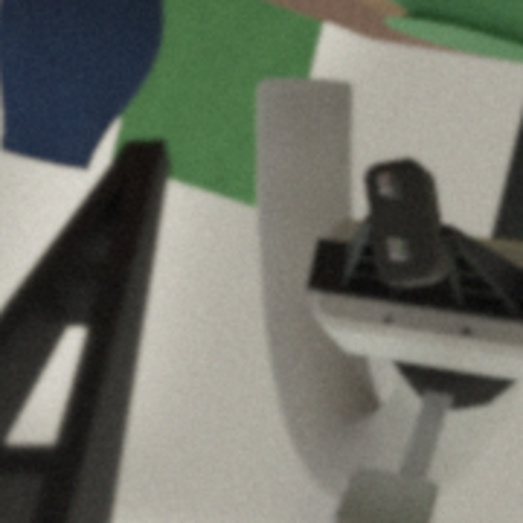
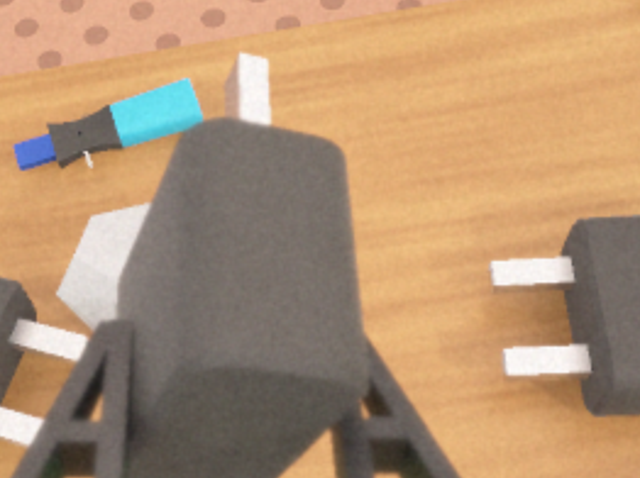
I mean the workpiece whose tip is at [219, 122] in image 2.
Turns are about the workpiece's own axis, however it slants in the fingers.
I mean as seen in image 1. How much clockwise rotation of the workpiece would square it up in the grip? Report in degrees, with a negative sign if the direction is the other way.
+17.7

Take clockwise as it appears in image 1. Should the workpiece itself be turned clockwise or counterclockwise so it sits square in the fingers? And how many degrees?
17.7° clockwise

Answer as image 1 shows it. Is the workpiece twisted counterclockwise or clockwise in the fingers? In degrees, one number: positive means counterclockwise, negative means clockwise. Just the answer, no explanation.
+17.7

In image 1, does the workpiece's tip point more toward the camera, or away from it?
Toward
